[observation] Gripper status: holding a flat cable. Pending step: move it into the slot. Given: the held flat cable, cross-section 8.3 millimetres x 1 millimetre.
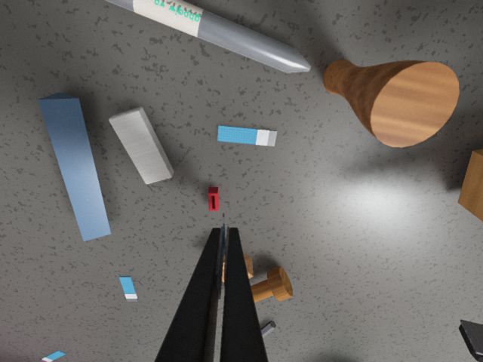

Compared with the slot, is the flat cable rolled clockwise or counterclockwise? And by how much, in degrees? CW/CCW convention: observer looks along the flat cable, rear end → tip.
counterclockwise, 2 degrees
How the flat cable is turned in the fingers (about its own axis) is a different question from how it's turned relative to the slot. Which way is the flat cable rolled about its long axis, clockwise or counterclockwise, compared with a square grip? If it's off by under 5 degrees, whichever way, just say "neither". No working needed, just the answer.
neither
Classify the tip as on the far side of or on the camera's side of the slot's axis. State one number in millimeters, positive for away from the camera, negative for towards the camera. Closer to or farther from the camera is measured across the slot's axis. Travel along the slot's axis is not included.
+4.7
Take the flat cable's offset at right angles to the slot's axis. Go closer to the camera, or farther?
Closer.
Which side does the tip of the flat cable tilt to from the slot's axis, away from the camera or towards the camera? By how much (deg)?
away, 6 degrees
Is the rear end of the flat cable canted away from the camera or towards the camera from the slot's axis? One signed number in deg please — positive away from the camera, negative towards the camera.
-6
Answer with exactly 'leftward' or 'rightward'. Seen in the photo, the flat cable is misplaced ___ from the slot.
rightward
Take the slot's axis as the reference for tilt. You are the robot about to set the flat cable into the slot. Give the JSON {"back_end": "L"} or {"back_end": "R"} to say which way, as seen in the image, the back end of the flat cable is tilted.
{"back_end": "R"}
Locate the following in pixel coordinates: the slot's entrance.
x=213, y=202
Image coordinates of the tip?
x=223, y=219
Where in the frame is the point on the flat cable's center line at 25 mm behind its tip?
x=225, y=250
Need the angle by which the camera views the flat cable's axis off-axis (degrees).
35 degrees
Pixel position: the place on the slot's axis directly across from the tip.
x=212, y=211
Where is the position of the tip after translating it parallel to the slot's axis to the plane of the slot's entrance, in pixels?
x=224, y=209
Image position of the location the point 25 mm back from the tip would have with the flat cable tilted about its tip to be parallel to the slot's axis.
x=221, y=253
